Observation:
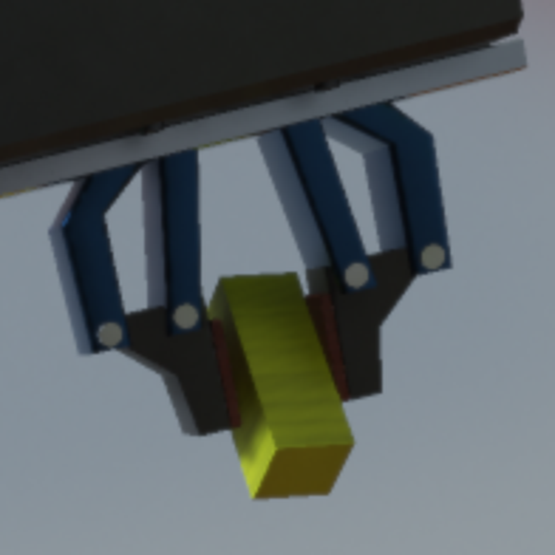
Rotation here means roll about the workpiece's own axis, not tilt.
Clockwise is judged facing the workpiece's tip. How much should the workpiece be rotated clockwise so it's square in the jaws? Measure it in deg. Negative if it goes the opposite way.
-15
